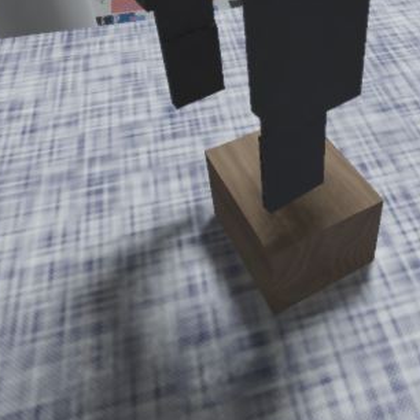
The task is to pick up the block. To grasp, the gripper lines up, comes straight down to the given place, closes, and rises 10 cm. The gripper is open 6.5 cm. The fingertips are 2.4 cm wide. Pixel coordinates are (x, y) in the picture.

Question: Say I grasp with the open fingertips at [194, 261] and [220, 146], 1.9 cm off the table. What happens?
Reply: It slips out as the fingers close.
